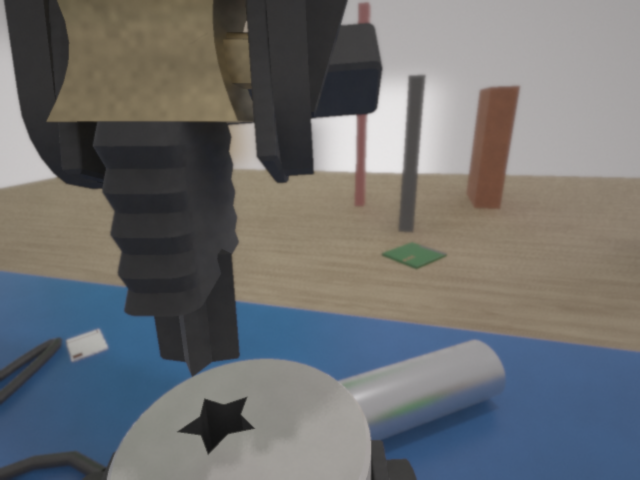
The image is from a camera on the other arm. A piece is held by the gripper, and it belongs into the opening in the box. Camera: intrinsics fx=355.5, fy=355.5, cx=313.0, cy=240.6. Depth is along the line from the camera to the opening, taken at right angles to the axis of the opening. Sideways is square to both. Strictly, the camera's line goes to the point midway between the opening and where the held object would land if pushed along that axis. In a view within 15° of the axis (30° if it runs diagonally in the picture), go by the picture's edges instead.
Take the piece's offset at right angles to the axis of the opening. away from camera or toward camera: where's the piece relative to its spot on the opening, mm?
away from camera, 2 mm
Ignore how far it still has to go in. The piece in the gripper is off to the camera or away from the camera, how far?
Away from the camera, 2 mm.
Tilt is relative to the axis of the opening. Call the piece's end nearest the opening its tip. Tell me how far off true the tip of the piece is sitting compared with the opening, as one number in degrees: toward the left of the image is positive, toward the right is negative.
2°
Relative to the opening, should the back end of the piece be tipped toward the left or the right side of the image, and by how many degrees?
Toward the left side, 2 degrees
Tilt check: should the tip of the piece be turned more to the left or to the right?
right
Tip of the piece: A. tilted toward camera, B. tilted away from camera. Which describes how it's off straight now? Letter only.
B
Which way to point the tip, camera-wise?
Toward the camera.
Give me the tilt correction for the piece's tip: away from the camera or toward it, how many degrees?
Toward the camera, 2°
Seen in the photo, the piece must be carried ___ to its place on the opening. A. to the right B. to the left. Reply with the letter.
A
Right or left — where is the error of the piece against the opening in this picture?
Left
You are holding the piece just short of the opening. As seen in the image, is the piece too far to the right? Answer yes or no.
No
